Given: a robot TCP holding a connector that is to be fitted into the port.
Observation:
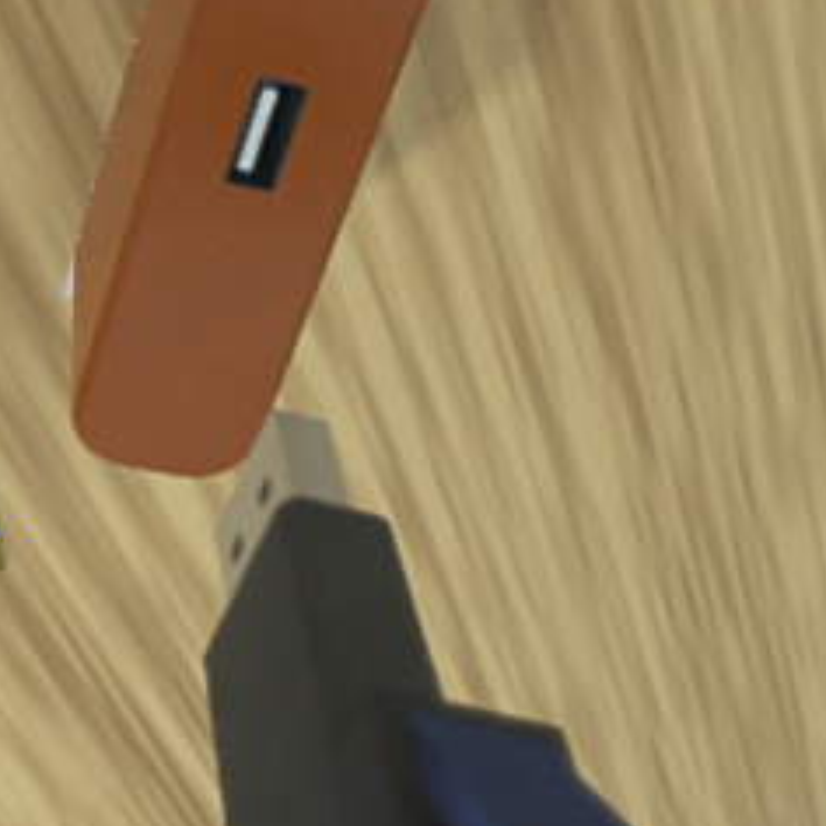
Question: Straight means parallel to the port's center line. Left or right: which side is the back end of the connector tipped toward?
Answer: Right

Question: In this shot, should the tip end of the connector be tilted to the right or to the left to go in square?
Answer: It should be tilted to the right.

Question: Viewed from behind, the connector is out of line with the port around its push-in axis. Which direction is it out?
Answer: Clockwise

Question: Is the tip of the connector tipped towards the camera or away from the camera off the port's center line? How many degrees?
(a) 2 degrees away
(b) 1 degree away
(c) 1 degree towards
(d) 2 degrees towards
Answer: a

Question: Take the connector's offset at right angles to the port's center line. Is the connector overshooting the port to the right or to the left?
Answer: left

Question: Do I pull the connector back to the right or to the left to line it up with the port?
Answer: right

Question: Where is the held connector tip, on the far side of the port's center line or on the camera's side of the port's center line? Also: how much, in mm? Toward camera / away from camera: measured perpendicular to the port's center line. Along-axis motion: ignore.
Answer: camera's side, 2.4 mm

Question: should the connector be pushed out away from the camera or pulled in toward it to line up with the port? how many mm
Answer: pushed out away from the camera, 2.4 mm

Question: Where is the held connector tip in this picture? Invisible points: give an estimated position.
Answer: (270, 476)

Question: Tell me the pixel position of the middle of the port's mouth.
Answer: (266, 135)

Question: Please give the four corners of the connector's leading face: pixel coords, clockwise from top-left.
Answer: (271, 404), (329, 420), (268, 545), (212, 531)

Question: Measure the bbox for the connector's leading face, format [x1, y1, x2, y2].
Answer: [212, 404, 329, 545]

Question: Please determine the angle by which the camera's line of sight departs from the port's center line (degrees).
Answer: 29 degrees

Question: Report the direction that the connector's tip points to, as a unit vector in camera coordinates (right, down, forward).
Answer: [-0.06, -0.46, 0.89]

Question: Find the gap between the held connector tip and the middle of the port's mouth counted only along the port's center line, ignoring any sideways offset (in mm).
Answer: 55.6 mm

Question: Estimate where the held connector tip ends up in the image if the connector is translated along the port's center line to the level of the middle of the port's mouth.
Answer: (215, 124)

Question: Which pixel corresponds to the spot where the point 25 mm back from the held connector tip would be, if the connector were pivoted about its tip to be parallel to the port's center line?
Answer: (313, 756)
